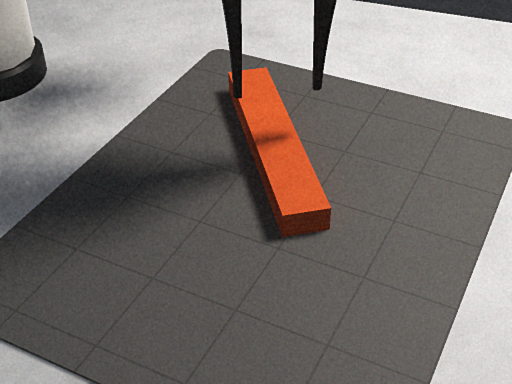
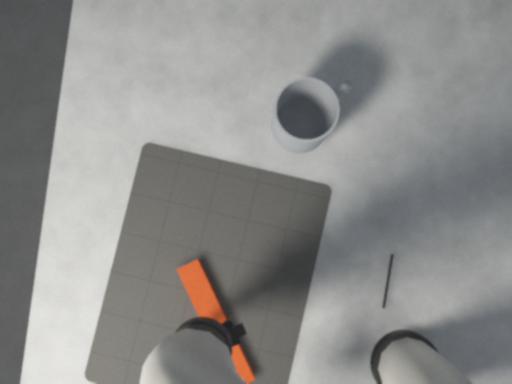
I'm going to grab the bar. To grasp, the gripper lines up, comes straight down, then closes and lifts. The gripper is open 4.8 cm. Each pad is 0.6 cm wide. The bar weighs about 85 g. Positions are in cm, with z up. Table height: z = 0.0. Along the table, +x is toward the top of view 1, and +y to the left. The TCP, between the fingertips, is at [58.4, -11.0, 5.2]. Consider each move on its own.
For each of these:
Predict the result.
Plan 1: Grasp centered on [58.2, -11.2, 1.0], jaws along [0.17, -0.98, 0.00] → It's held firmly, and lifts cleanly.
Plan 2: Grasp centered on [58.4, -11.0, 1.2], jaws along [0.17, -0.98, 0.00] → It's held firmly, and lifts cleanly.
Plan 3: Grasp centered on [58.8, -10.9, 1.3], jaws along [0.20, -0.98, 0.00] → It's held firmly, and lifts cleanly.
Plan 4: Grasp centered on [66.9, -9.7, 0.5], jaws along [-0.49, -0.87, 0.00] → It slips out as the fingers close.
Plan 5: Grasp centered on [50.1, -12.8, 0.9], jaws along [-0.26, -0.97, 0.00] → It slips out as the fingers close.
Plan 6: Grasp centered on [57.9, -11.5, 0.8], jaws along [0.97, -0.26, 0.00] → A finger hits the bar on the way in.
